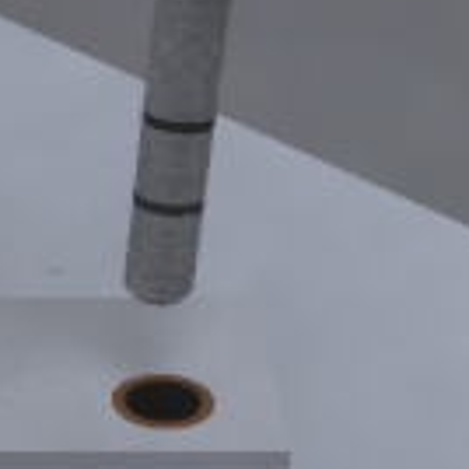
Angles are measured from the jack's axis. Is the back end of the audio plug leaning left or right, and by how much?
Right, 3°
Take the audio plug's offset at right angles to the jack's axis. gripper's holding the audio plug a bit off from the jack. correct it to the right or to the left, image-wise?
to the right
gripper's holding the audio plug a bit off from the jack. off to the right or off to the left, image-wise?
to the left
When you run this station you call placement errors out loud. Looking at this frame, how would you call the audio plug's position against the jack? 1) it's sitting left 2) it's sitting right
1
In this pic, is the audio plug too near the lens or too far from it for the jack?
Too far
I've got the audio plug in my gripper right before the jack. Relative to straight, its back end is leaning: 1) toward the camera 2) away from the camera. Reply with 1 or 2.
2
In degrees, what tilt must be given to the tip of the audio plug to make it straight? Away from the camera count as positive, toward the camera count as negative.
+5°
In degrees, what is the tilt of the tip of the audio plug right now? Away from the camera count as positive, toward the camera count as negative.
-5°
